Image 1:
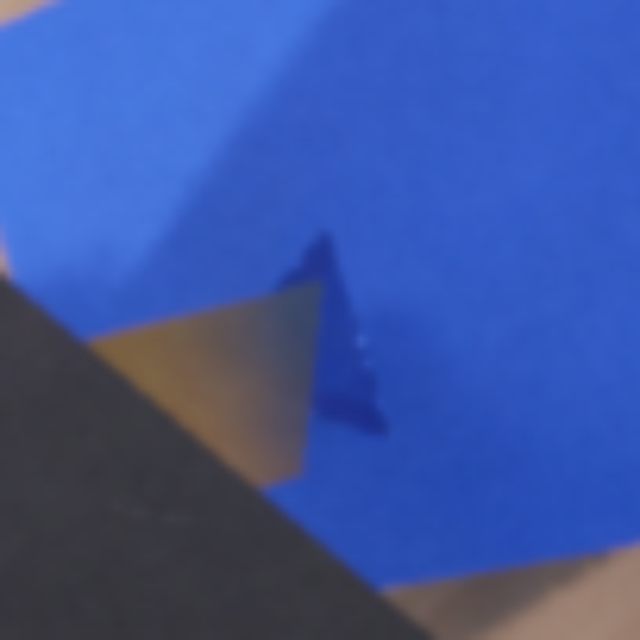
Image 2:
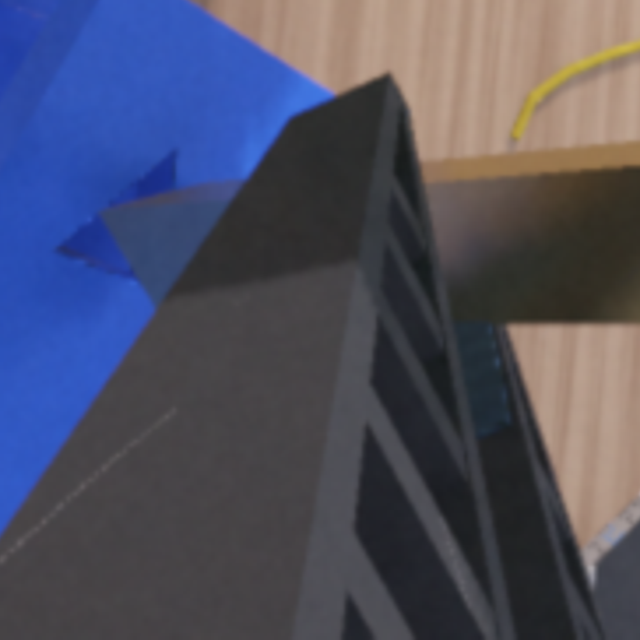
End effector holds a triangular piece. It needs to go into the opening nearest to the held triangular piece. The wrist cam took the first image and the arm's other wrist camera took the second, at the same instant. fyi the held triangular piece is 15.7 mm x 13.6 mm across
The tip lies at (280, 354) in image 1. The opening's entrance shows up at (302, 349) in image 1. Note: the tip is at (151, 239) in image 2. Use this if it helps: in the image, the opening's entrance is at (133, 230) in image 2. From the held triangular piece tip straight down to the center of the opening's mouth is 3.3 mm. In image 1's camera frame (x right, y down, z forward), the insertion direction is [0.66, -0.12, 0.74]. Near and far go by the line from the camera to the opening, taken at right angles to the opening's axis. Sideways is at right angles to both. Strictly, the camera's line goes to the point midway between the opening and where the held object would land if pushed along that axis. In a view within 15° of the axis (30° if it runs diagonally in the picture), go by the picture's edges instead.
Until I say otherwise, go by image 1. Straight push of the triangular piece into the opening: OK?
No. Tilt the triangular piece's rear end 20° to the near side, pivoting on its tip. Turn it 31° counterclockwise, as seen from its rear end. Then guide it straight in.
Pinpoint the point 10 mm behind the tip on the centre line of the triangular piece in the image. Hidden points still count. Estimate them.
(175, 383)
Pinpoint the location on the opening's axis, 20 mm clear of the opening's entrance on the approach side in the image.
(161, 389)
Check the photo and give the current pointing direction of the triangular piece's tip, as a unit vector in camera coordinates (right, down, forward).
[0.86, -0.20, 0.47]
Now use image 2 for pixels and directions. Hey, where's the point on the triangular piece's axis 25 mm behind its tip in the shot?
(329, 228)
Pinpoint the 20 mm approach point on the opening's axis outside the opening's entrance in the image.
(244, 291)
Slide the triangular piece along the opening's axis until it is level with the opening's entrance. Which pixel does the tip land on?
(134, 230)
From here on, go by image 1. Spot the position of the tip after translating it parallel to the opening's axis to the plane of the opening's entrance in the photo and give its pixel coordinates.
(301, 348)
